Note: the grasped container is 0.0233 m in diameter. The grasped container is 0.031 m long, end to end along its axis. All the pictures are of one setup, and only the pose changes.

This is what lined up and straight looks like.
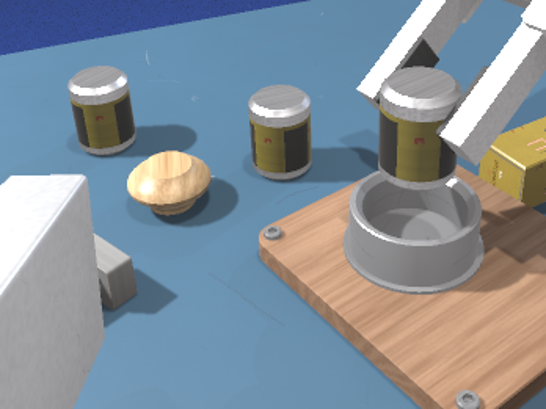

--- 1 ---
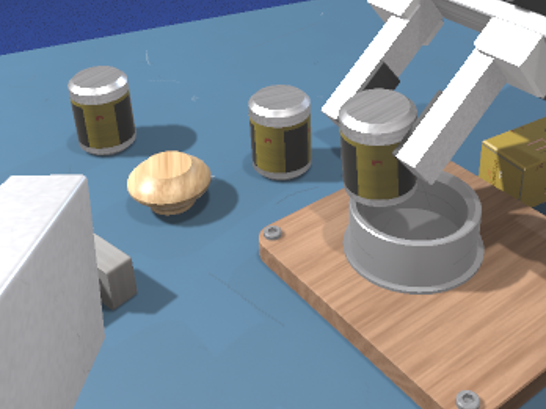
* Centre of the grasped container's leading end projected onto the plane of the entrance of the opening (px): (380, 189)
